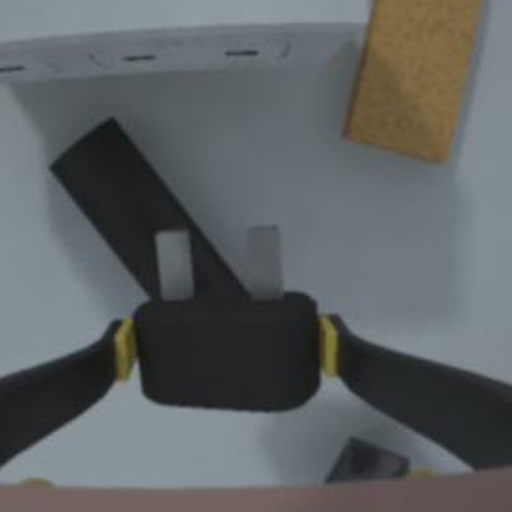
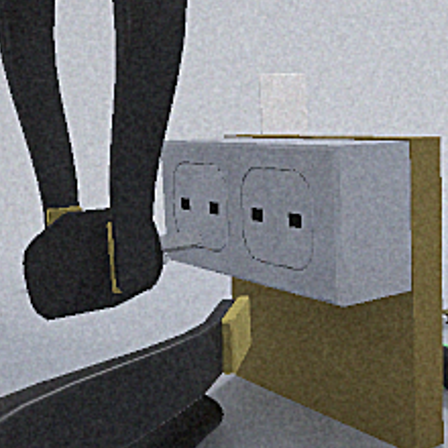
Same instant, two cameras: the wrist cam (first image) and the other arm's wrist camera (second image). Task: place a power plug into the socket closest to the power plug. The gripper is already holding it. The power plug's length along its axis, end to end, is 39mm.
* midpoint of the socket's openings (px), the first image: [190, 55]
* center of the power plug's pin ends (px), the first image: [215, 228]
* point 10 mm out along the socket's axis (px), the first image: [192, 101]
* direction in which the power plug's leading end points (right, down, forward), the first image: [-0.09, -0.98, -0.15]
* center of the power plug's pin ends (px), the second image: [179, 249]
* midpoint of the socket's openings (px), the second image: [275, 217]
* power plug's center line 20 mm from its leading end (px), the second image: [117, 259]
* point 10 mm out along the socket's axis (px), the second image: [250, 220]
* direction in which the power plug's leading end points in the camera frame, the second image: [0.71, -0.12, 0.69]
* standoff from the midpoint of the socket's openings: 38.2 mm
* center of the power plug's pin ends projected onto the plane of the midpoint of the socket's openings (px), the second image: [282, 233]
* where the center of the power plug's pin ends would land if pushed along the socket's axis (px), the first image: [208, 58]
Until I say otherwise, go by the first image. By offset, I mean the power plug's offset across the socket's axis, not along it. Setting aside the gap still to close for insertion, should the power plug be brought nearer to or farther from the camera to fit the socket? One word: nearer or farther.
nearer
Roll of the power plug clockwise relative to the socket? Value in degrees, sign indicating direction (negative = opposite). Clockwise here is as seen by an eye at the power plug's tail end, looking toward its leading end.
-22.3
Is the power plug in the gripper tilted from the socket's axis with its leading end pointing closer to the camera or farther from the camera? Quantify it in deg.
0.2° farther
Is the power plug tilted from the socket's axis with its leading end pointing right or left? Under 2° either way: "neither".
left
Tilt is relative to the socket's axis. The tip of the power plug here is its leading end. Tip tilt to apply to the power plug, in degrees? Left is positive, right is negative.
-2.9°
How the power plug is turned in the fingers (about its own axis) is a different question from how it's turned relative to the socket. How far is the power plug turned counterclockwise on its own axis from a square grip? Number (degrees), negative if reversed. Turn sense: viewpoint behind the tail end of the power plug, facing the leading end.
+21.8
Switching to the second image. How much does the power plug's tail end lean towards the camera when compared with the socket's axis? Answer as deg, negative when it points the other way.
+2.9
